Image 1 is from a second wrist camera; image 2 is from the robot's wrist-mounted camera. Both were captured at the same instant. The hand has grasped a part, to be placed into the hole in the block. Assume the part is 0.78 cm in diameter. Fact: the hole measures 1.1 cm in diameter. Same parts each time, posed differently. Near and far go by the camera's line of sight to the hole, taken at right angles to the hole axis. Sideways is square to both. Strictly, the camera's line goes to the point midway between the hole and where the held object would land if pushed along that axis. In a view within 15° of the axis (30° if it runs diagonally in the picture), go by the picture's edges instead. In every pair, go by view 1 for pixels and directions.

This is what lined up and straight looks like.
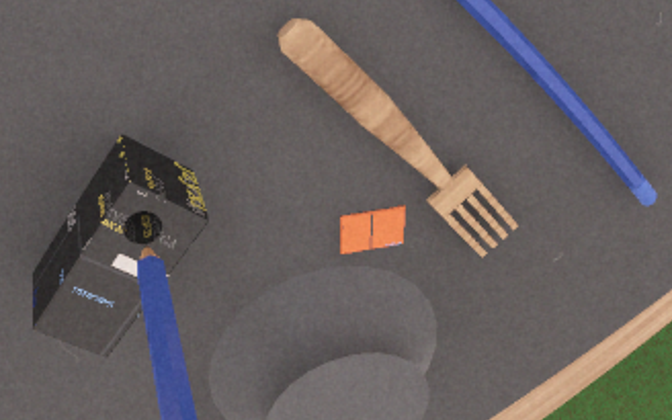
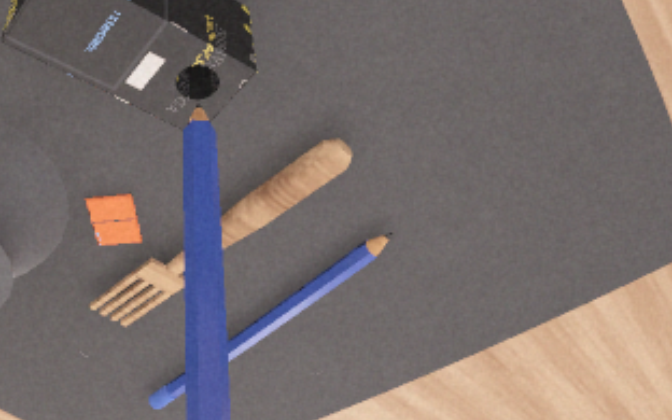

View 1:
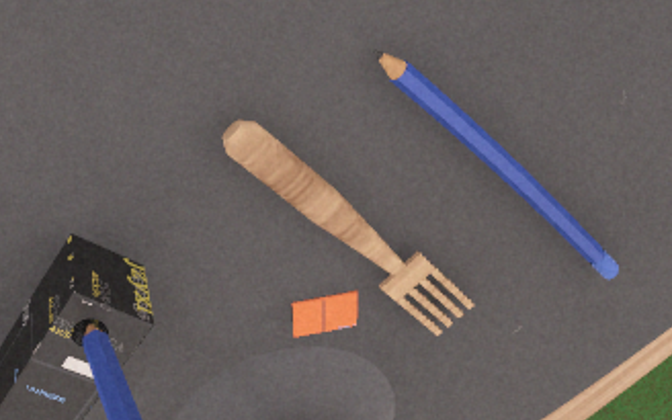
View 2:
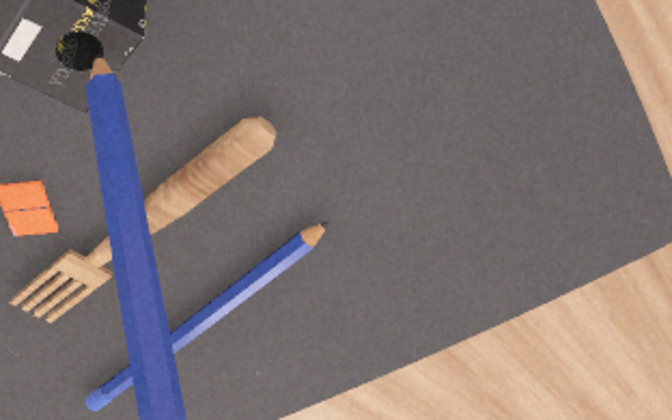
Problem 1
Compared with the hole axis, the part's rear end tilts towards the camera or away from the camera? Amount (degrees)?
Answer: 10° towards
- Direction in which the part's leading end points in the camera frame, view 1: [-0.30, -0.49, 0.82]
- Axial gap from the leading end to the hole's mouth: 0.11 cm

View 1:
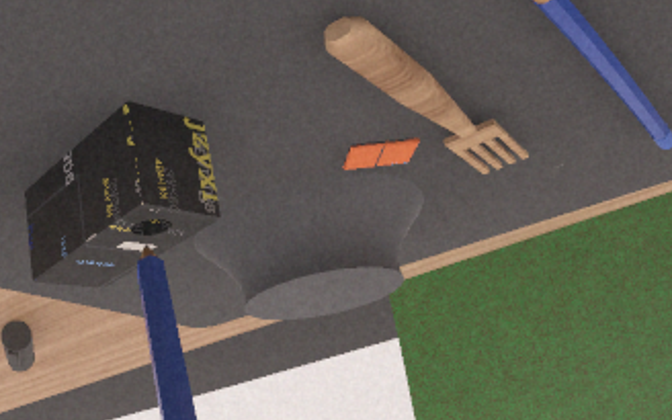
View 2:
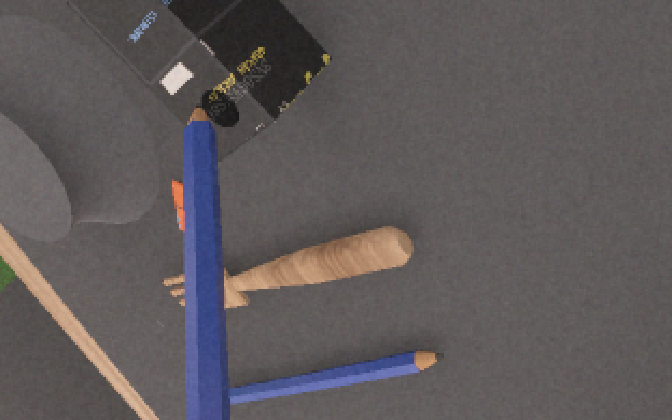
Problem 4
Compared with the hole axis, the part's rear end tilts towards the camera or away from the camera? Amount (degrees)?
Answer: 35° towards
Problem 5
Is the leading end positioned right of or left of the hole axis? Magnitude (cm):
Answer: 0.22 cm left
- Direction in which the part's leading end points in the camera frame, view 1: [-0.16, -0.65, 0.74]
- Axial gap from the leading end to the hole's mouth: 0.35 cm

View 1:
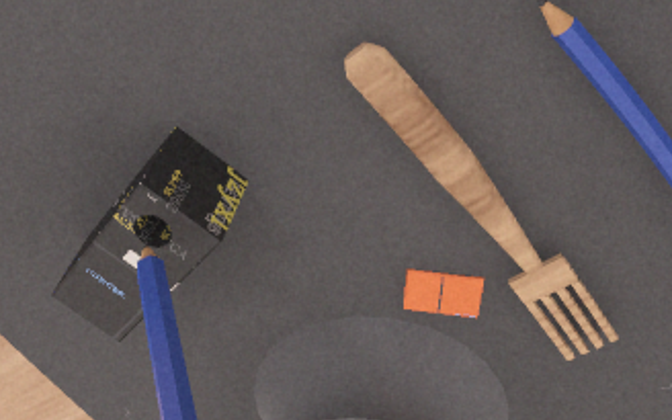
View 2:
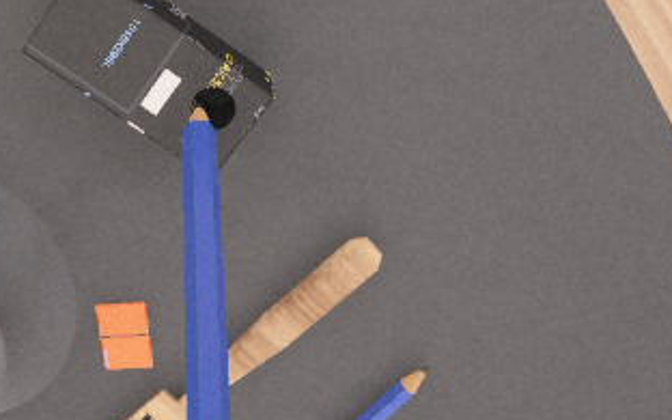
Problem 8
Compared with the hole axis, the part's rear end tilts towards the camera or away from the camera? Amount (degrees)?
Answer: 16° towards
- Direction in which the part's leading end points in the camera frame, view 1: [-0.16, -0.65, 0.74]
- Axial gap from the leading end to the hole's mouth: 0.21 cm

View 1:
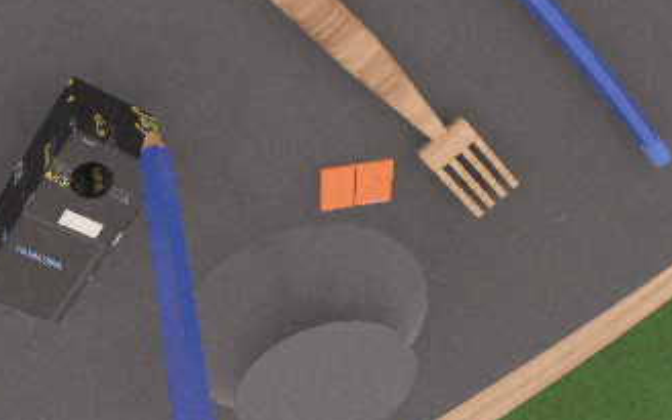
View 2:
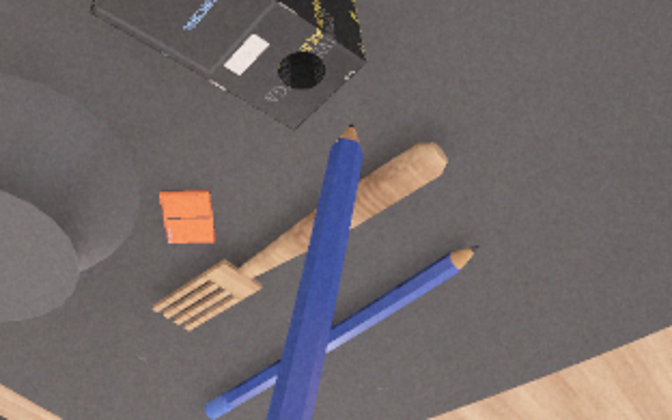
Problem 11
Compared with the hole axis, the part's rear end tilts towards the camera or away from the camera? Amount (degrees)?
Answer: 12° away
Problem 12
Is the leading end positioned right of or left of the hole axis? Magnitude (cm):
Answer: 1.60 cm right
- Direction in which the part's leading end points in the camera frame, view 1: [-0.14, -0.84, 0.53]
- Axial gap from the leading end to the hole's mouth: 0.02 cm

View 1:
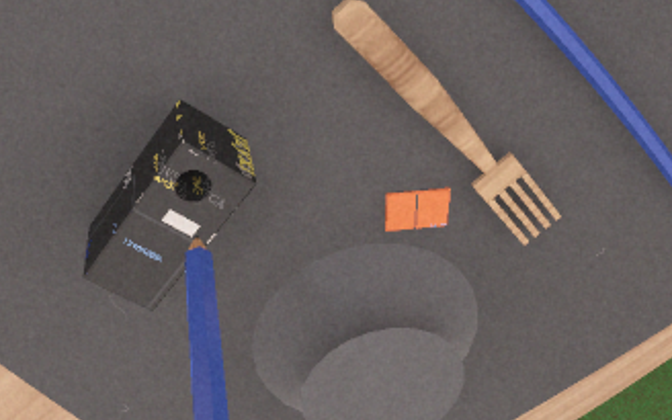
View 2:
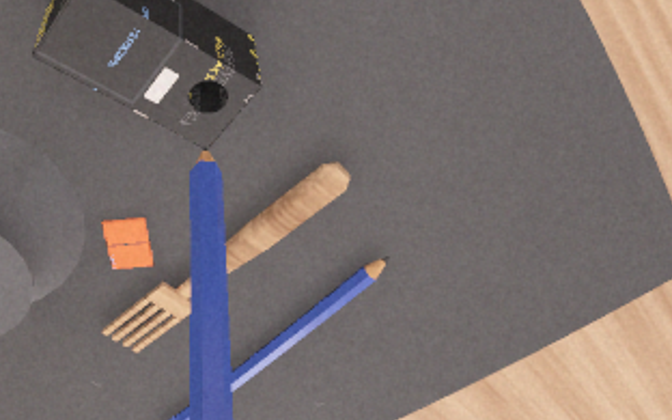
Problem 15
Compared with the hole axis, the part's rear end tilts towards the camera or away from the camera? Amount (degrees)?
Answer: 1° away
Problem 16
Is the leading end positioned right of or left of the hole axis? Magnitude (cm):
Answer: 0.02 cm left
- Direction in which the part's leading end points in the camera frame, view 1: [-0.05, -0.67, 0.74]
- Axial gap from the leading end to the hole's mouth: 2.49 cm
